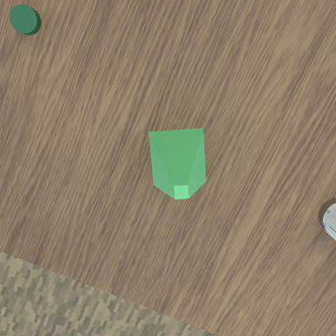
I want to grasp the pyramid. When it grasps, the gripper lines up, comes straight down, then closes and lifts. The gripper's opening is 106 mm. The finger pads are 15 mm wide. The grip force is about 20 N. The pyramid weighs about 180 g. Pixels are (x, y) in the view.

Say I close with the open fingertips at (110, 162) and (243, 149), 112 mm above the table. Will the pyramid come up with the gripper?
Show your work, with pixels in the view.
Way in: clear.
Between the pads: nothing. They close 4 mm to the side of it.
Answer: No.
